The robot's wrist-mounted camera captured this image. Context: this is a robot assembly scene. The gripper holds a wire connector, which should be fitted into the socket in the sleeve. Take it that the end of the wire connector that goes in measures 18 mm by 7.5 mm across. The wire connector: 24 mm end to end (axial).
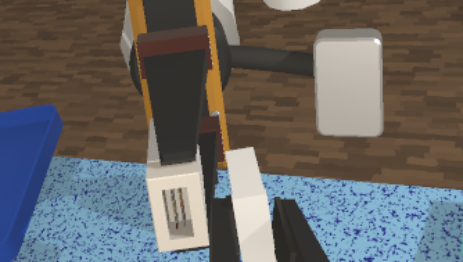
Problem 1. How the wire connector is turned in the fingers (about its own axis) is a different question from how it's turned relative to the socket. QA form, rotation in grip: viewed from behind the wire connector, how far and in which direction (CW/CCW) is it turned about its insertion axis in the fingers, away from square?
12° CCW

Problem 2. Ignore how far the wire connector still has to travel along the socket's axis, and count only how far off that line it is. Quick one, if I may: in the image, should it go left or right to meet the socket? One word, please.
left

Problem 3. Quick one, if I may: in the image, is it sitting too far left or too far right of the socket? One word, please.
right

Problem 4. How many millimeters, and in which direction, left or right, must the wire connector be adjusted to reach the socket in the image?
20.0 mm, left

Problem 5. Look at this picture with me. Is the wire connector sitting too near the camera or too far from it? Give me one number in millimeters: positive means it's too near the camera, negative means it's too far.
+24.6 mm

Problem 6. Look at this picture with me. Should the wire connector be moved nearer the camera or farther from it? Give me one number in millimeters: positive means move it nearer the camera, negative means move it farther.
-24.6 mm

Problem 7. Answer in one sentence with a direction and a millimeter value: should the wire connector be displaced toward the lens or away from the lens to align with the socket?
It should be displaced 24.6 mm away from the lens.
